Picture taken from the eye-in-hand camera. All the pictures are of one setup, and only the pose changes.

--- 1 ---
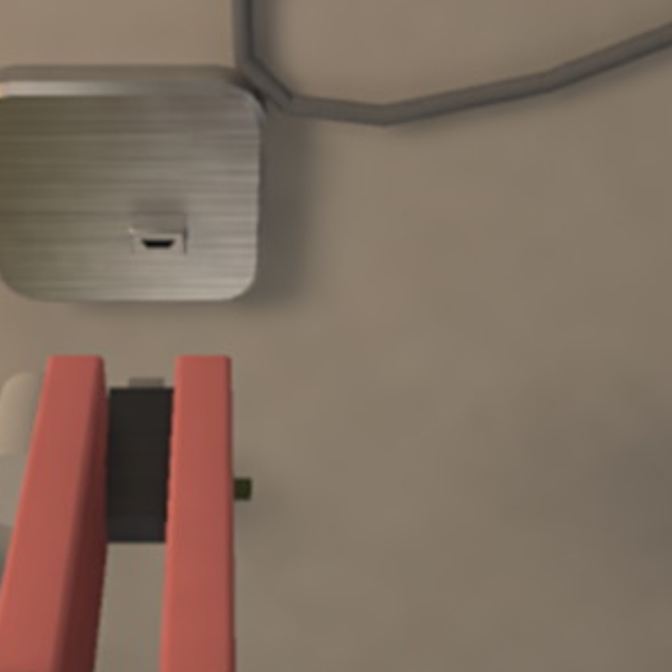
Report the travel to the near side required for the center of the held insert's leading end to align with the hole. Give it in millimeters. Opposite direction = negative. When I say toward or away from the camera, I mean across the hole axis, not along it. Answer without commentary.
-4

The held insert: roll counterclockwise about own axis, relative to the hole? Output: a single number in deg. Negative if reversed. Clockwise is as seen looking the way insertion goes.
0.0
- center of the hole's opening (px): (158, 243)
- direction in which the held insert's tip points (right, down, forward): [0.00, -0.71, 0.70]

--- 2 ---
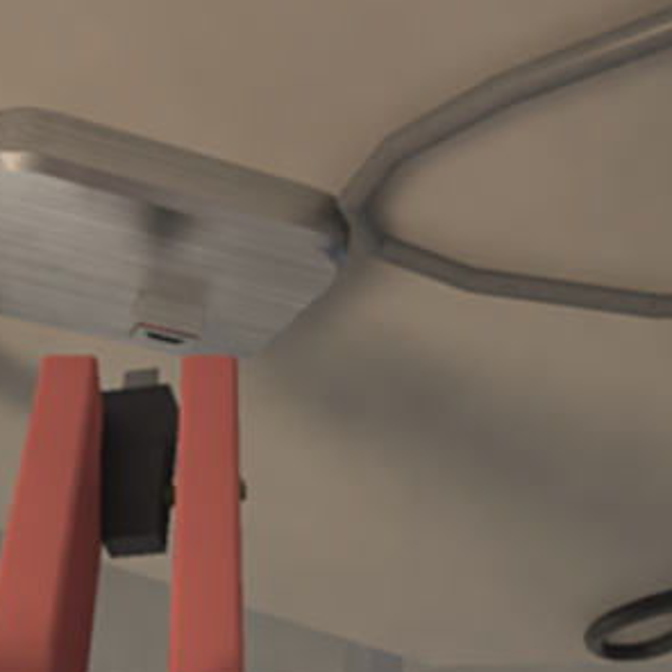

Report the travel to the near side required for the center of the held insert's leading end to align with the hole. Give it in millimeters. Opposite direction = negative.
2
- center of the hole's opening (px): (164, 338)
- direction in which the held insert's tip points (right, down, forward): [0.00, -0.84, 0.55]

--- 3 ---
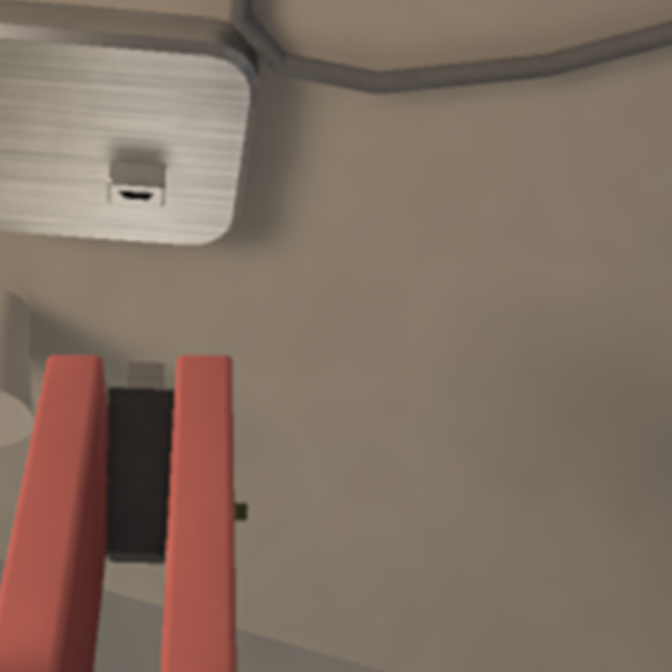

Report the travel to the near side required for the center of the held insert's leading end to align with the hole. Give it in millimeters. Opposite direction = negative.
-9

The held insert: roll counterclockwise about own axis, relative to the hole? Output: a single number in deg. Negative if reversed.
3.5
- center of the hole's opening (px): (136, 195)
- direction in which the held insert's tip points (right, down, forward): [0.03, -0.94, 0.34]

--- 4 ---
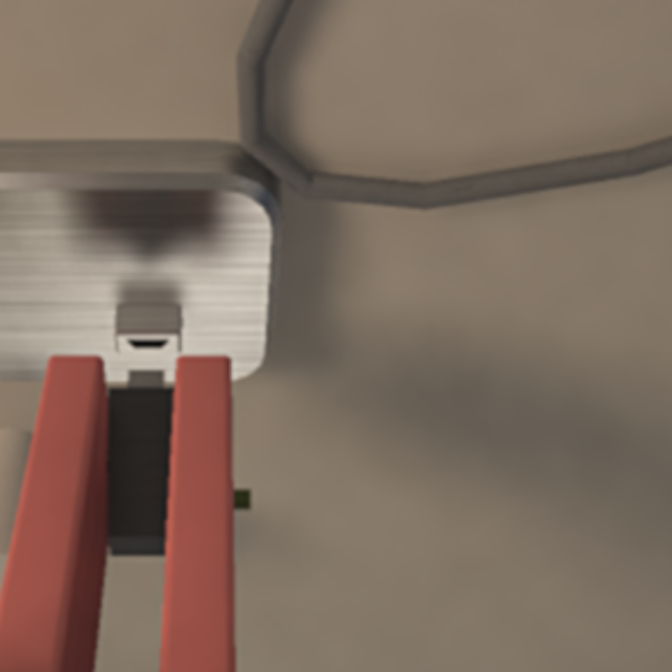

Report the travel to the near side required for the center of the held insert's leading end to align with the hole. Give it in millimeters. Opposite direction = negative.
0

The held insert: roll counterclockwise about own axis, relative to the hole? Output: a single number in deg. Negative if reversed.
0.0
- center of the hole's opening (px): (148, 343)
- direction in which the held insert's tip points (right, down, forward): [0.00, -0.84, 0.55]

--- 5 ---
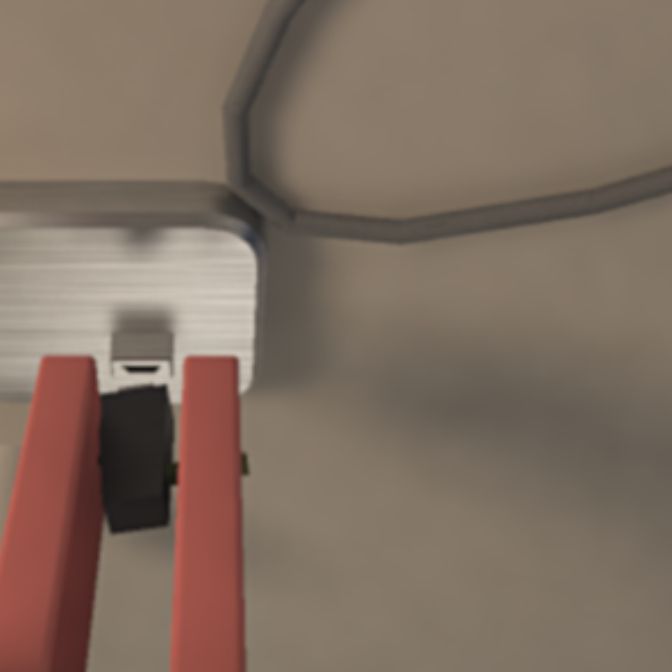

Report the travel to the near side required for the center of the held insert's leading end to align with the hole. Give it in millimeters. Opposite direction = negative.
-6

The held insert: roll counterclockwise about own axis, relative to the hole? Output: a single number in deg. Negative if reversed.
7.3
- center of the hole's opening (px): (141, 369)
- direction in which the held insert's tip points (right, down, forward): [-0.06, -0.60, 0.79]

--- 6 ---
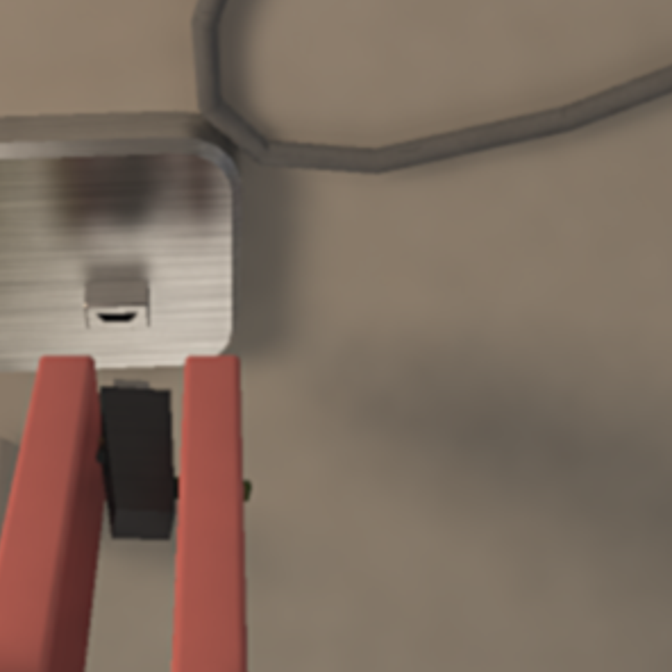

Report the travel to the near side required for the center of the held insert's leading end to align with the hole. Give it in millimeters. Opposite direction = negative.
2

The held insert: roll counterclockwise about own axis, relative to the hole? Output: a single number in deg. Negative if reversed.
-11.1
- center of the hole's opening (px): (117, 317)
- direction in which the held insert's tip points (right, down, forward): [-0.12, -0.68, 0.73]

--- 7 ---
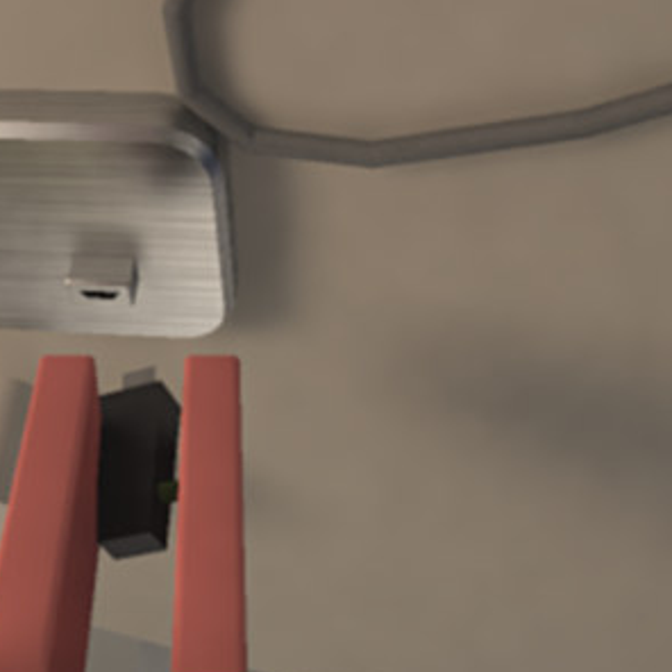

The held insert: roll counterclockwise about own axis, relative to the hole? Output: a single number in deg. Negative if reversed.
18.4
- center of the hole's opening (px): (100, 295)
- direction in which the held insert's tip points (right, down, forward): [0.00, -0.84, 0.55]

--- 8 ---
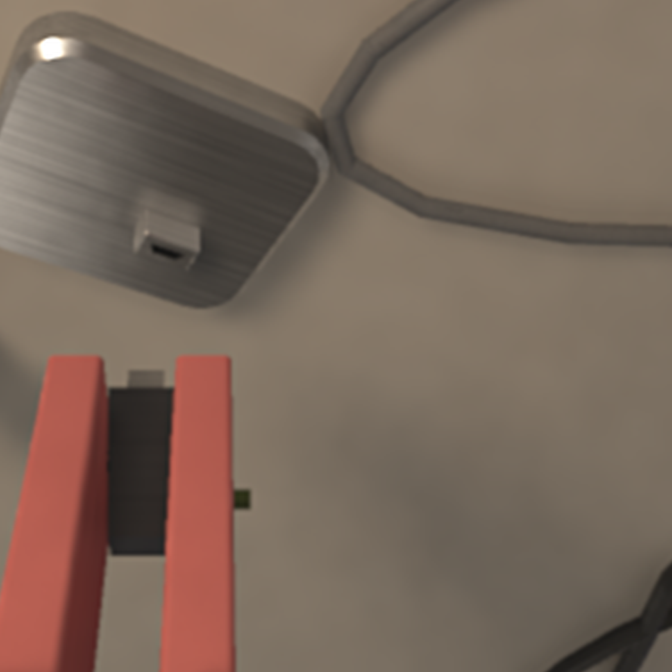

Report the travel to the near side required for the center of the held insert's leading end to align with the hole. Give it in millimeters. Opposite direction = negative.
-4

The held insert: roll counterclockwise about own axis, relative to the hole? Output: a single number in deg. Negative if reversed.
26.1
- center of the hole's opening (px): (166, 252)
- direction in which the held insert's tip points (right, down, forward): [0.00, -0.84, 0.55]
